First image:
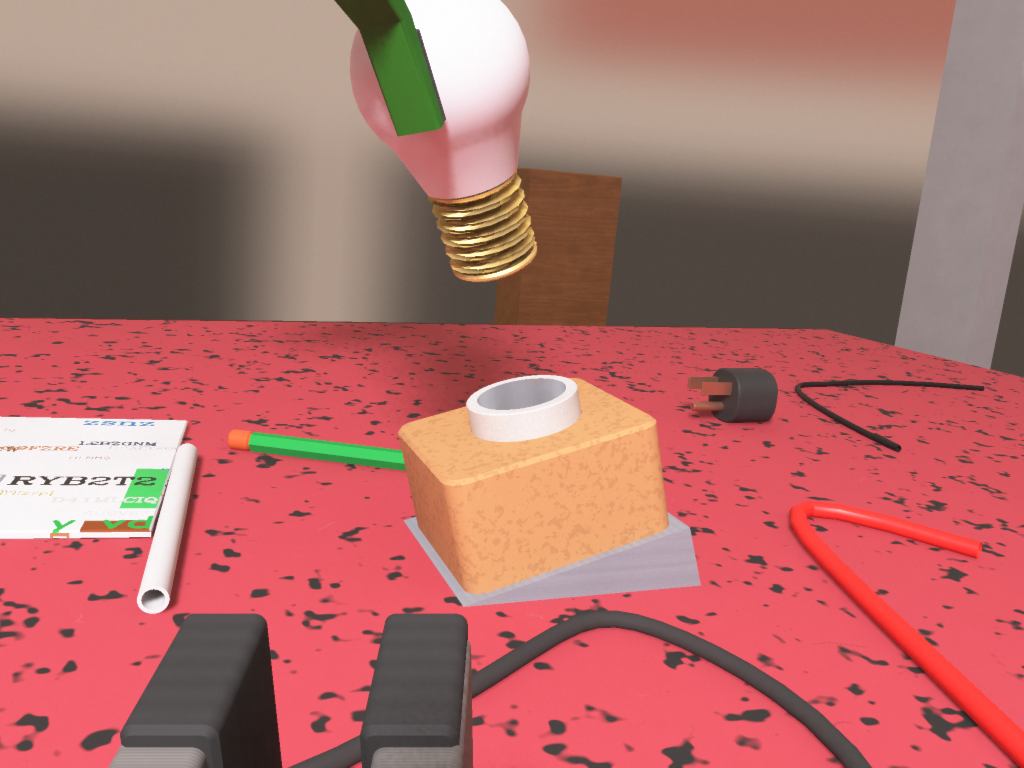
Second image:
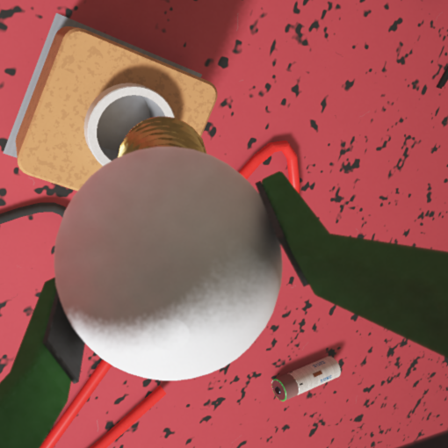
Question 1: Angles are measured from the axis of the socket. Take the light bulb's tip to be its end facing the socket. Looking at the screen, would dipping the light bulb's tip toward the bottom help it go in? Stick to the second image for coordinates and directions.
Yes
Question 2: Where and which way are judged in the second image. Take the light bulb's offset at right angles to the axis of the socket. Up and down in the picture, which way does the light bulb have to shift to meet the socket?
Down
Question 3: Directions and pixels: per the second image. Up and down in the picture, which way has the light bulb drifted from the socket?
Up
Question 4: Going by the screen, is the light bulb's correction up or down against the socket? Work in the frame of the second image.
The correction is down on the screen.
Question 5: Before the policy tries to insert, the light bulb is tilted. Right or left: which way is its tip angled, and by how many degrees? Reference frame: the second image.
Right, 15 degrees
